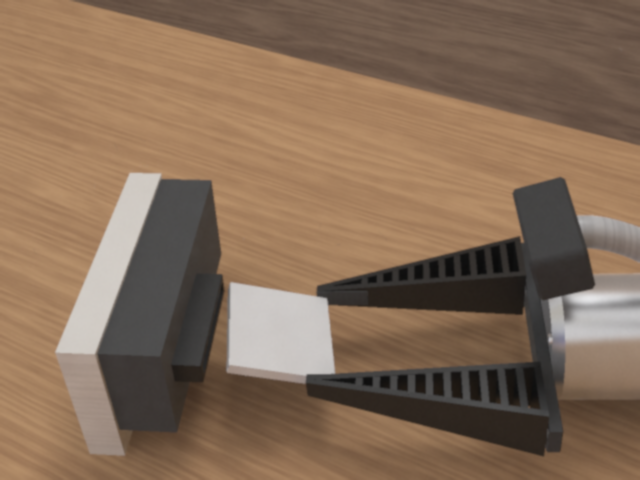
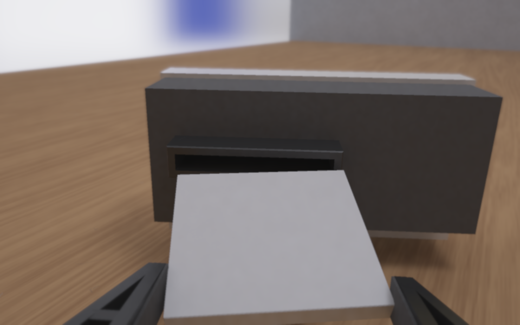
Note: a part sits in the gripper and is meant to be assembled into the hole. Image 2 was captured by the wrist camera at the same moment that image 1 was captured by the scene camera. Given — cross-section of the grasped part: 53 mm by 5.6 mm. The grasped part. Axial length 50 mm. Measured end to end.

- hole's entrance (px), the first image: (213, 325)
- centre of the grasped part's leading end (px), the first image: (228, 325)
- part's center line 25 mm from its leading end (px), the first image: (279, 333)
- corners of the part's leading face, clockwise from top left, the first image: (230, 282), (229, 364), (226, 372), (227, 290)
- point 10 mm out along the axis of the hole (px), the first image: (234, 326)
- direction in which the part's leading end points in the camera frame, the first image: [-0.95, -0.18, -0.24]
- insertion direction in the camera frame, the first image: [-1.00, -0.03, 0.08]
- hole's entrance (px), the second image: (253, 165)
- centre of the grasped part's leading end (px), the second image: (261, 178)
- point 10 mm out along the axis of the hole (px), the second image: (251, 175)
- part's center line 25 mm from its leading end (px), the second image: (269, 236)
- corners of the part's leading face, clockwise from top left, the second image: (177, 174), (343, 169), (340, 182), (179, 187)
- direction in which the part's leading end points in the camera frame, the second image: [-0.09, -0.61, 0.79]
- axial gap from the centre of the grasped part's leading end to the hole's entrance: 6.3 mm
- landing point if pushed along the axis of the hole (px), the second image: (262, 172)
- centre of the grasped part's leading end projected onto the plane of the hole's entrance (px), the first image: (215, 324)
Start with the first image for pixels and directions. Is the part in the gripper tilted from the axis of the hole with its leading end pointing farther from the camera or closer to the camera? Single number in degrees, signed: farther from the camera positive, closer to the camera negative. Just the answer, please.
-19
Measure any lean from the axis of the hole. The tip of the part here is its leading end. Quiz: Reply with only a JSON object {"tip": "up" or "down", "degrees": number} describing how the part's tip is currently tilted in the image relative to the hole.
{"tip": "up", "degrees": 6}
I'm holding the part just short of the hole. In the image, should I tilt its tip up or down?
Down
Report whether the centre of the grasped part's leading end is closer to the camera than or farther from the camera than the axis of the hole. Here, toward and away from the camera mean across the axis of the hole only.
farther
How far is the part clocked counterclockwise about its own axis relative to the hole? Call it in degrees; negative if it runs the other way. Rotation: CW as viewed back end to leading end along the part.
-1
